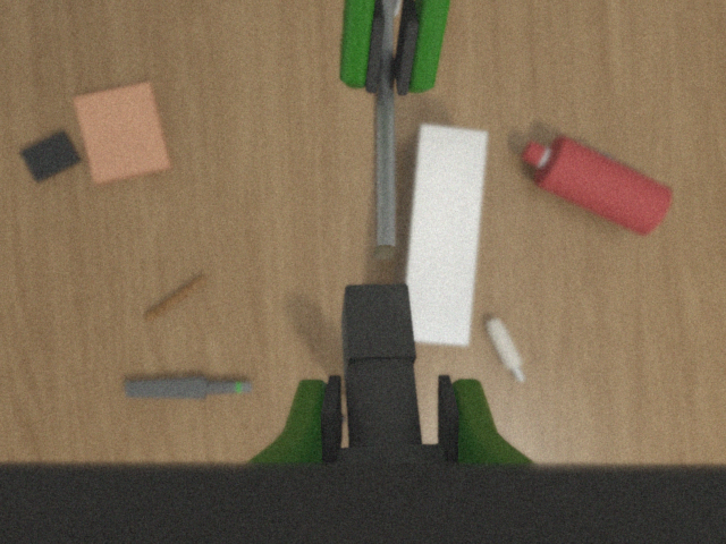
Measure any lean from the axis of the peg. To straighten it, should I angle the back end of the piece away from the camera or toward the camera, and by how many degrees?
Away from the camera, 10.3 degrees

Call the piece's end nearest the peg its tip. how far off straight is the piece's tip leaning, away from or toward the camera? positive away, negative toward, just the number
+10.3°

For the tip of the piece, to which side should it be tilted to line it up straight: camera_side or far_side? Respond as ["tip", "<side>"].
["tip", "camera_side"]

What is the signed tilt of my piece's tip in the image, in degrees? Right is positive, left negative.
-4.4°

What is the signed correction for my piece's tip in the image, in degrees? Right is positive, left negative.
4.4°

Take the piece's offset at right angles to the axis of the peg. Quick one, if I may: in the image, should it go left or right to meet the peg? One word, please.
right

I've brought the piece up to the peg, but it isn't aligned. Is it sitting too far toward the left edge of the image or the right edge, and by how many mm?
The left edge, 1.9 mm

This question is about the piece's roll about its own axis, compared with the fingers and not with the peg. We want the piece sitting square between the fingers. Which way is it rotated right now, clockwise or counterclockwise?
Right now it's rotated clockwise, by 7.0°.

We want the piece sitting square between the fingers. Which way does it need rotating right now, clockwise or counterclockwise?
It needs rotating counterclockwise, by 7.0°.

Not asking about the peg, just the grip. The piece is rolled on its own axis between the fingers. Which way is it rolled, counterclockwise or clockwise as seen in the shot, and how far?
Clockwise, 7.0°
